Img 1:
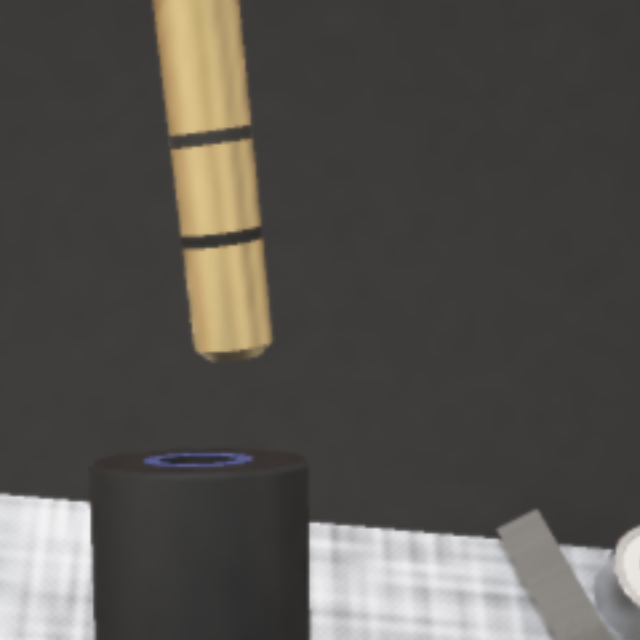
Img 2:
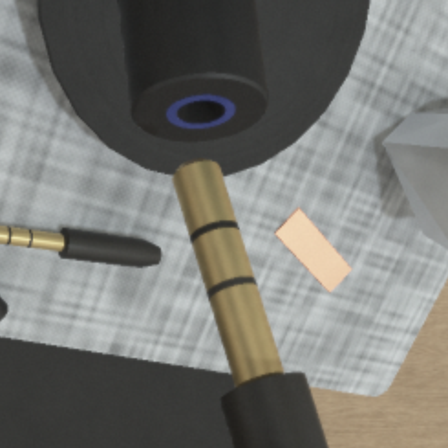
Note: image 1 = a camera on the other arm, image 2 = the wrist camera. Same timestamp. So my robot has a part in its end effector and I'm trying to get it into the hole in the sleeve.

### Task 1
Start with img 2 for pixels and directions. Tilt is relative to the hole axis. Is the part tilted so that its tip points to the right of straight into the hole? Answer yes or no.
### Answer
no
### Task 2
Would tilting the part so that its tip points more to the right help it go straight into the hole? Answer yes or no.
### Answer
yes
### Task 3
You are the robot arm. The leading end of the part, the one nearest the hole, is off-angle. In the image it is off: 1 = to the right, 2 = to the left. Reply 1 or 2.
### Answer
2
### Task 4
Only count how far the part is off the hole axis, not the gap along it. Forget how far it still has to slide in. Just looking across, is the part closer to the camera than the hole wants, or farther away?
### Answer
closer
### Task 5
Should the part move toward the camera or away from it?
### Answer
away
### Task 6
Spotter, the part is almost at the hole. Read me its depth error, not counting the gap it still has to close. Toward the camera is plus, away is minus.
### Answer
+3 mm
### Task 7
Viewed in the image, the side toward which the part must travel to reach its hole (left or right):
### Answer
Right
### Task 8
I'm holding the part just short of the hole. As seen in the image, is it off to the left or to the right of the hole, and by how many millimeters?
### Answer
To the left, 2 mm
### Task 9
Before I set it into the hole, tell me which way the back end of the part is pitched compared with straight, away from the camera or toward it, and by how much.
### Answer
Toward the camera by 3°
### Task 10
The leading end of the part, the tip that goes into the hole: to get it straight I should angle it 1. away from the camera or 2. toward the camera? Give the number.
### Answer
2
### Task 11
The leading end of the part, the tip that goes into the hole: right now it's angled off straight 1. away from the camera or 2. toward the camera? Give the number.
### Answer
1
